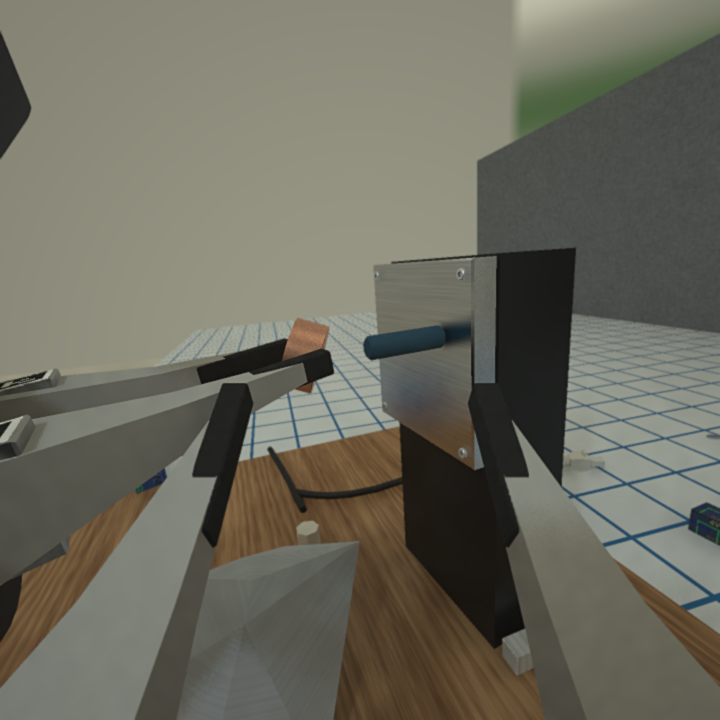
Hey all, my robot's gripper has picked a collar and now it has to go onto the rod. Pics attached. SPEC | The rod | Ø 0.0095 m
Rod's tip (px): [367, 348]
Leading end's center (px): [320, 360]
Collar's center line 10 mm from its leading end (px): [292, 352]
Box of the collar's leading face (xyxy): [310, 326, 329, 393]
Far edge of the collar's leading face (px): [320, 364]
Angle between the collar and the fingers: 42.4°
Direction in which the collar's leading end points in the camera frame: [0.96, 0.27, 0.06]
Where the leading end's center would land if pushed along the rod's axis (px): [376, 350]

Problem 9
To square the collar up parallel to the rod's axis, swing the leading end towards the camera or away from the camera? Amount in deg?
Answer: Away, 20.0°

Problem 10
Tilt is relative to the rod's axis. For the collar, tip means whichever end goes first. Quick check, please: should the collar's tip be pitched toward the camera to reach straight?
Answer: No

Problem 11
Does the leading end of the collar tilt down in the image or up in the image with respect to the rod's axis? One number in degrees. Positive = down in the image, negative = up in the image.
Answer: 25.3

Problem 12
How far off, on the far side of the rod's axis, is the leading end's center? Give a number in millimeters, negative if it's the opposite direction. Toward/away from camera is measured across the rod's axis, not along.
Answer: -7.5

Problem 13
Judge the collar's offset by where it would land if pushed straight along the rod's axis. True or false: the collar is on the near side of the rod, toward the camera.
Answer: True
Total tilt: 31.9°
